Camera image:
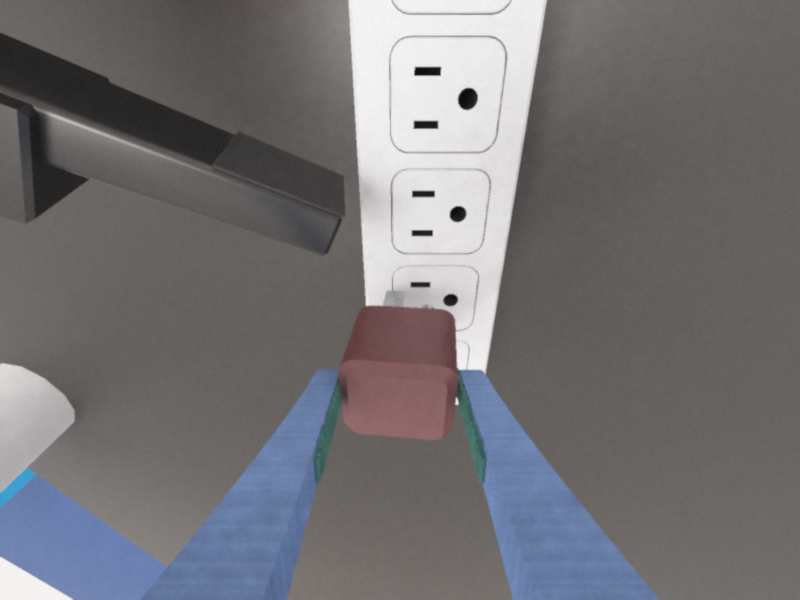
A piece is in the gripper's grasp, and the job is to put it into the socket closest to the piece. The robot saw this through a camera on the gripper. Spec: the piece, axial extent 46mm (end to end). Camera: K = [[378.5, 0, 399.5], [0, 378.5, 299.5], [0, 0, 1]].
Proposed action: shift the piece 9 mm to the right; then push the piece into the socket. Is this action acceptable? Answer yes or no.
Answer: No. Tilt the piece's back end 6° to the right, pivoting on its tip. Then make that move, and slide it straight in.

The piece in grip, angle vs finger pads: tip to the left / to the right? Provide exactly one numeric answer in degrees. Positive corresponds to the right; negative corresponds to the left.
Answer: 6
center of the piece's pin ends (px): [410, 308]
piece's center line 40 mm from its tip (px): [398, 392]
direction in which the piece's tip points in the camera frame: [0.10, -0.53, 0.84]
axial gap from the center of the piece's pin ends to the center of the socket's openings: 4 mm
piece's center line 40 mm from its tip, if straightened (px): [414, 393]
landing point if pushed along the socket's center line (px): [410, 301]
